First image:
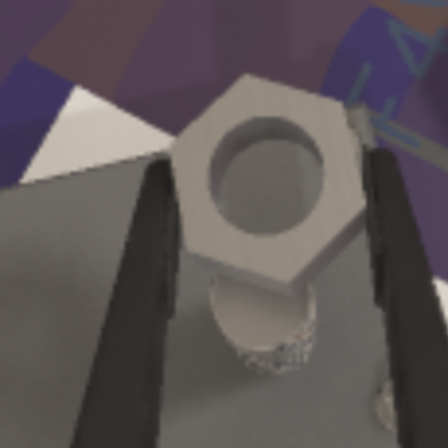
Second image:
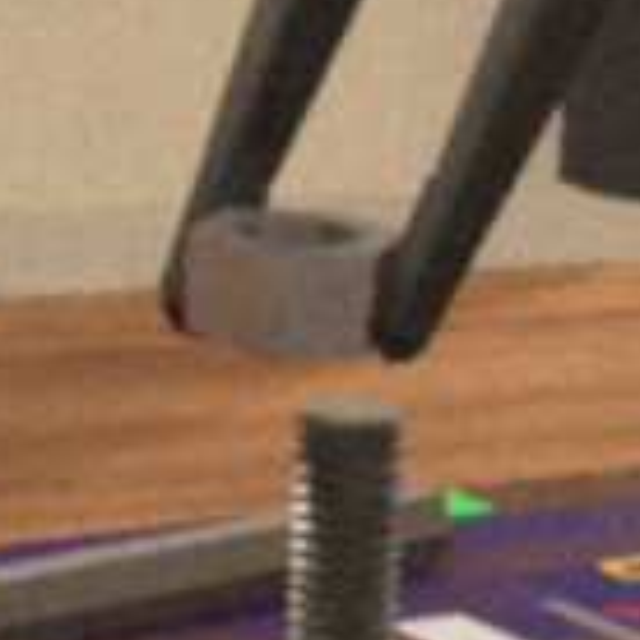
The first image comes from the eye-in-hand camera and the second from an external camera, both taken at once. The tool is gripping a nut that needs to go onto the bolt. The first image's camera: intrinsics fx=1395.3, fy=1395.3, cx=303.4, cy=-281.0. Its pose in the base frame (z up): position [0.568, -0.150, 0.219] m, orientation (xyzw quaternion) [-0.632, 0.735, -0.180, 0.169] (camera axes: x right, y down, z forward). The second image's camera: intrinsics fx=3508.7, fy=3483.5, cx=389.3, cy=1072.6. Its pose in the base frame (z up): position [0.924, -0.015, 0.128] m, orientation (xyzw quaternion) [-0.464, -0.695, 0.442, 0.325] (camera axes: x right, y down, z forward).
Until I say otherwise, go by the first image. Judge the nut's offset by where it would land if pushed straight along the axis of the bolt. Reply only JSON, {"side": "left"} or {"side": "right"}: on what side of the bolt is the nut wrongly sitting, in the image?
{"side": "right"}

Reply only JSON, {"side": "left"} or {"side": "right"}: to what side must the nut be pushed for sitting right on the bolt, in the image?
{"side": "left"}

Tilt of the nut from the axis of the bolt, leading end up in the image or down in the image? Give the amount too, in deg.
down, 2 degrees

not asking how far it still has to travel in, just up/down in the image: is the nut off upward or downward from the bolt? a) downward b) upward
b

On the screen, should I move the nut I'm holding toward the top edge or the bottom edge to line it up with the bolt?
bottom
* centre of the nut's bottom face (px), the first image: (274, 195)
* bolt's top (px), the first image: (261, 295)
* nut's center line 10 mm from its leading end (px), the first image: (266, 175)
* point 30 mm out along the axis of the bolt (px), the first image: (246, 258)
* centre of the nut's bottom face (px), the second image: (292, 332)
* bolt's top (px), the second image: (351, 406)
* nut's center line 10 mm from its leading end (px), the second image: (298, 233)
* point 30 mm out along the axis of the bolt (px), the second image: (362, 110)
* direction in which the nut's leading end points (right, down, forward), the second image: [-0.07, 0.89, 0.45]
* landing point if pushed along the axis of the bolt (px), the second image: (290, 420)
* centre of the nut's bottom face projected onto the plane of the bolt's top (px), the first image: (277, 209)
